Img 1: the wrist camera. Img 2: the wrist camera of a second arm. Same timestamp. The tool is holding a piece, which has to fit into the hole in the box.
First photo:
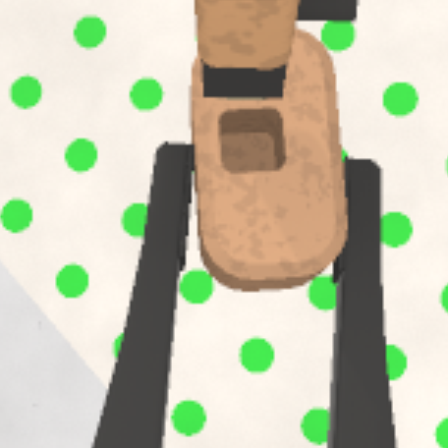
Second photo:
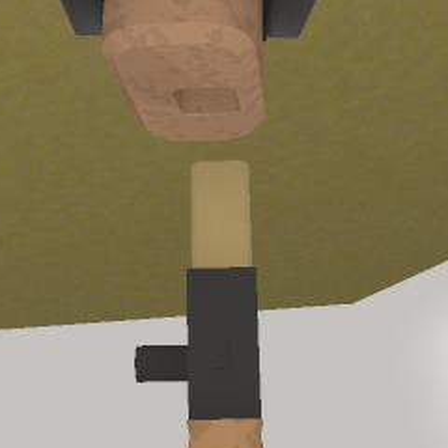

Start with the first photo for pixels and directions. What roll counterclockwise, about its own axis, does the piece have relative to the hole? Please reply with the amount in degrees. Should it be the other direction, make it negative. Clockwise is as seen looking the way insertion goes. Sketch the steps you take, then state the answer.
Across its tip, its midline runs from (212, 69) to (273, 70)
Matched to the hole, that would run from (212, 71) to (273, 67)
So it's rolled about 5° clockwise
Answer: -5

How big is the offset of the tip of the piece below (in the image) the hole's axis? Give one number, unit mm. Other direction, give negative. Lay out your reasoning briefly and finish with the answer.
Tip at (242, 69), hole at (252, 140)
Gap along the axis ≈ 8.7 mm
Pushed straight in, it lands at (240, 83)
Its miss has a component of 56.9 px up in the image
Scale that way ≈ 6.0 px/mm
Offset = 56.9 / 6.0 = 9.5 mm
Answer: -9.5

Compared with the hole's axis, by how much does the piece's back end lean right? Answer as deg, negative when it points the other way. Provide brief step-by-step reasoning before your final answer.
Tip at (242, 69)
20 mm back along its center line: (244, 29)
If it were straight, that would be at (249, 34)
The difference has a component of 5.5 px left
At about 7.03 px/mm, that's 5.5 / 7.03 = 0.8 mm
Its back end leans asin(0.8 / 20) = 2° that way, so its tip points right
Answer: -2
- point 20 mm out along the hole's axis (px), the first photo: (259, 113)
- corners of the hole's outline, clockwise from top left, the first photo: (217, 110), (281, 106), (286, 169), (222, 173)
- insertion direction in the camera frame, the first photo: [-0.06, 0.14, 0.99]
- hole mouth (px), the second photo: (207, 102)
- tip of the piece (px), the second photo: (219, 169)
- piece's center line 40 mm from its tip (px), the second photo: (225, 402)
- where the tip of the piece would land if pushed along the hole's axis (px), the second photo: (220, 124)

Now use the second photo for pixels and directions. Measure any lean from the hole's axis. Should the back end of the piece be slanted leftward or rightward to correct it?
It should be slanted leftward.

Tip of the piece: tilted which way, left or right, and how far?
2° to the left

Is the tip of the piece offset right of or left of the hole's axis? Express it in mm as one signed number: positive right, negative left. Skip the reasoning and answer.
2.5
